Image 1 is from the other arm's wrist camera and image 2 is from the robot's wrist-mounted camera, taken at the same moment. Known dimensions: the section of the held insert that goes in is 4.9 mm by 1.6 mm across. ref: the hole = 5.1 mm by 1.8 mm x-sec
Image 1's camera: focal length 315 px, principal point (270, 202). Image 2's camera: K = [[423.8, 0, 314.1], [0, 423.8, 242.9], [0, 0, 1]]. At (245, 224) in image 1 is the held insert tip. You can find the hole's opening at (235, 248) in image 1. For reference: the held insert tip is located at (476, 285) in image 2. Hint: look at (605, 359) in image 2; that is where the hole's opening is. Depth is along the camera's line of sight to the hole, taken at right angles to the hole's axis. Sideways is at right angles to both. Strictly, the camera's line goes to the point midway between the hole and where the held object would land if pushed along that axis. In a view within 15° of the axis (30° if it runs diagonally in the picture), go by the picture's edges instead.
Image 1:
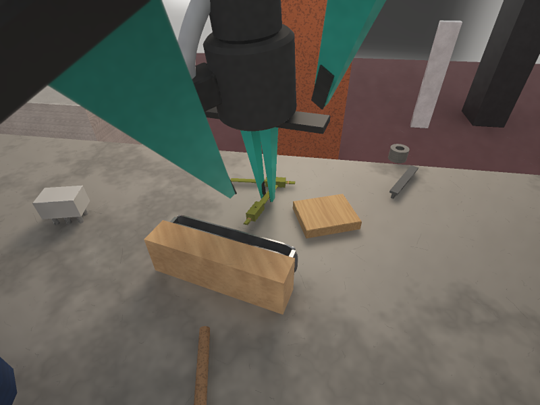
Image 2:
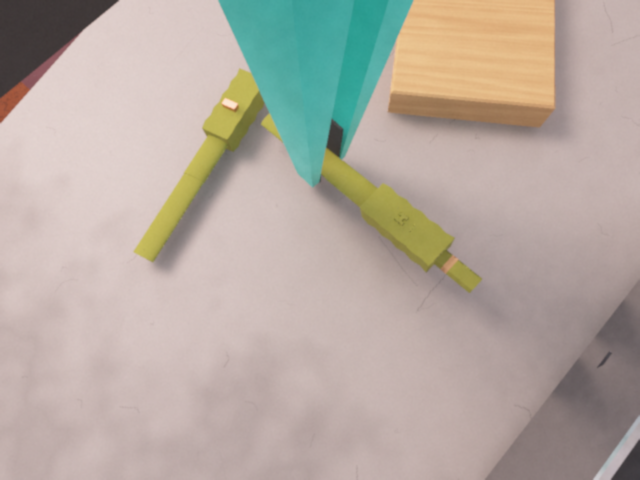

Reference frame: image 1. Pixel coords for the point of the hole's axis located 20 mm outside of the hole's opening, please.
(245, 233)

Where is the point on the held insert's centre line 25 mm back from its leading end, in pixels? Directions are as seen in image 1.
(256, 209)

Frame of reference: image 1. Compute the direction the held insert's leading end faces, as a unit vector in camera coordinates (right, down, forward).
[-0.39, 0.52, -0.76]

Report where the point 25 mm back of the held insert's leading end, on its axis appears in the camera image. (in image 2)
(398, 221)

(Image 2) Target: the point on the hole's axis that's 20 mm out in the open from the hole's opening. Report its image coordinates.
(530, 299)

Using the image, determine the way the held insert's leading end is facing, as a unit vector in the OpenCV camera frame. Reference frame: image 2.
[0.70, 0.64, -0.31]

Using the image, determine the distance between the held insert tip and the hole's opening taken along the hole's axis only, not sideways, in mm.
31.3 mm

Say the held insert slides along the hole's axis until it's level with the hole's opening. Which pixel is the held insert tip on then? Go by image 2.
(589, 378)

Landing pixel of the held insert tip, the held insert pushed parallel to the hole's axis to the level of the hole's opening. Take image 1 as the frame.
(230, 246)

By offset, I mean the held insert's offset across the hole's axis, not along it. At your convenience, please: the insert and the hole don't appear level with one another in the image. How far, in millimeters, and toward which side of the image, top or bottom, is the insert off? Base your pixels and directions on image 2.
Toward the bottom, 5.5 mm

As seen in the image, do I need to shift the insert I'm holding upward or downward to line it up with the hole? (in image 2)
upward

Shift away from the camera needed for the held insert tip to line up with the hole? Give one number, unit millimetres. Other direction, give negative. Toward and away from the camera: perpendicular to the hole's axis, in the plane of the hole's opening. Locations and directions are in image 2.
1.7

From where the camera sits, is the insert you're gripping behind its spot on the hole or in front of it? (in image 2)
In front

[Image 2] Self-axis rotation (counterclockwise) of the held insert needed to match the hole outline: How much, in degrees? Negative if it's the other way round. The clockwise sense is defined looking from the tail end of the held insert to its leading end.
5

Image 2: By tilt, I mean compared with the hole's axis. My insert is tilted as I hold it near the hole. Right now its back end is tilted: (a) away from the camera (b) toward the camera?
a

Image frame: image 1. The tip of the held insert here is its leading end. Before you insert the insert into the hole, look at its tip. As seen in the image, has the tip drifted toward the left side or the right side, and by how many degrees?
The left side, 3 degrees

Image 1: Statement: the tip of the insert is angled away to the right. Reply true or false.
false

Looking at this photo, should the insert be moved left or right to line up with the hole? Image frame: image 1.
It should be moved right.

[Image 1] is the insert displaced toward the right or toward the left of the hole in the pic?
toward the left
